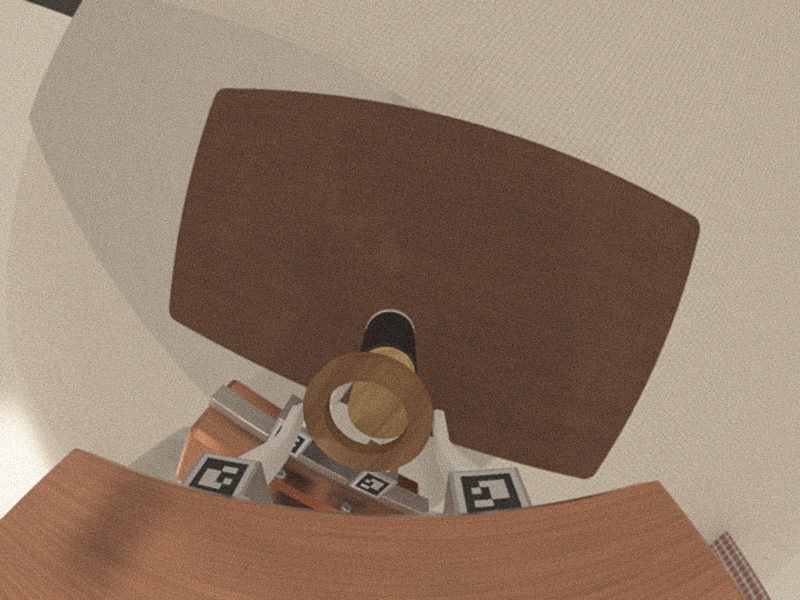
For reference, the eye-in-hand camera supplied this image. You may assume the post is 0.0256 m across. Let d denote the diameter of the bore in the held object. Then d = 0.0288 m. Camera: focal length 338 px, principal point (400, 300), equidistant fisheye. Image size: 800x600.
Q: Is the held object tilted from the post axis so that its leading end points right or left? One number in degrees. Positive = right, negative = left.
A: 7
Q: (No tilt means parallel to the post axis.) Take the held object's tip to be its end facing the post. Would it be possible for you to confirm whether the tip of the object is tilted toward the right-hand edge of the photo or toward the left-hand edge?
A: It is tilted toward the right-hand edge.
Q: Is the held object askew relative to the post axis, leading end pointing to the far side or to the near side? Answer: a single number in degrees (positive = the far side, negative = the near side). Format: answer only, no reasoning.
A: 5
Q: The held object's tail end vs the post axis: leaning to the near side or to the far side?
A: near side
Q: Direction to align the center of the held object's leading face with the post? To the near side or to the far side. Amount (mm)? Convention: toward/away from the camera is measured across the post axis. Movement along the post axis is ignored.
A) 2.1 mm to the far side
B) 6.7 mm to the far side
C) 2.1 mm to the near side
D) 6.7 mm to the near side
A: A
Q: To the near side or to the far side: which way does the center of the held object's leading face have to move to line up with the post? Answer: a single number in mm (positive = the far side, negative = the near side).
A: 2.1
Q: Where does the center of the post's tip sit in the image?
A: (382, 412)
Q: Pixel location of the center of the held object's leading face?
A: (368, 411)
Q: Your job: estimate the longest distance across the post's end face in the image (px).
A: 70 px
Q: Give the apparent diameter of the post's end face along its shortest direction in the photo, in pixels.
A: 57 px
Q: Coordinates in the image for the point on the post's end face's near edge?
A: (386, 382)
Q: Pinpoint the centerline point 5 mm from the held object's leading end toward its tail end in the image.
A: (366, 418)
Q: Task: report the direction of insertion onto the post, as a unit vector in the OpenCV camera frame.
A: [0.01, -0.25, 0.97]
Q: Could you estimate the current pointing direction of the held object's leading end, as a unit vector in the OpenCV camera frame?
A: [0.11, -0.16, 0.98]
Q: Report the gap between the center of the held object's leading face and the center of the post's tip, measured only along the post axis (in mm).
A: 3.7 mm
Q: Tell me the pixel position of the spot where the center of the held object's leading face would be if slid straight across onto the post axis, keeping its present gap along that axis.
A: (381, 417)
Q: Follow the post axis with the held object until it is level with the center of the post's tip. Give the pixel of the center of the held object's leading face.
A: (369, 405)
